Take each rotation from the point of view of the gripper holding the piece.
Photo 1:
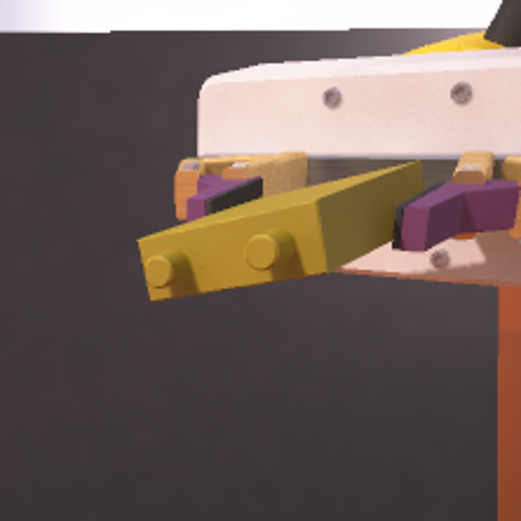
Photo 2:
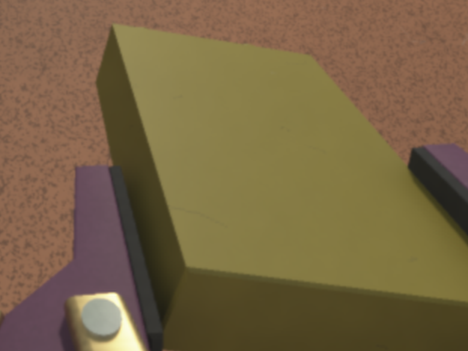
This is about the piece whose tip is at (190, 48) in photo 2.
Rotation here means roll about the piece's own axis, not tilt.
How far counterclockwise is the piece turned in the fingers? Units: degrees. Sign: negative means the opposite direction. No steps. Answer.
-14

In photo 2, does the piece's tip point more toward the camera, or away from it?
Away

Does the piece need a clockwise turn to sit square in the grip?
No
